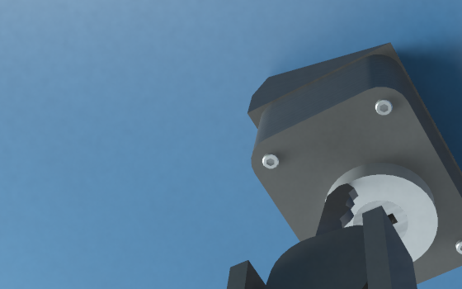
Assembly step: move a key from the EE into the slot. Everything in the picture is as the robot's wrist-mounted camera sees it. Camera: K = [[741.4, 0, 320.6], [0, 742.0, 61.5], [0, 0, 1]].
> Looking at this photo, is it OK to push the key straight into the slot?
No. Swing the key's back end 9° right and 4° closer to the camera, pivoting on its tip. Turn it 2° counterclockwise, as seen from its back end. Move the key 8.2 mm right and 10.5 mm farther from the camera. Then slide it straight in.
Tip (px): [345, 188]
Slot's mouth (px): [380, 224]
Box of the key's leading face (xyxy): [338, 183, 351, 193]
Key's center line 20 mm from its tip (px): [330, 243]
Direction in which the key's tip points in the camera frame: [0.18, -0.44, 0.88]
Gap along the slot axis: 0.3 mm
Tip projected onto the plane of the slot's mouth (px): [345, 187]
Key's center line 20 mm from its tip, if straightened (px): [345, 238]
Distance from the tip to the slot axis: 13.3 mm
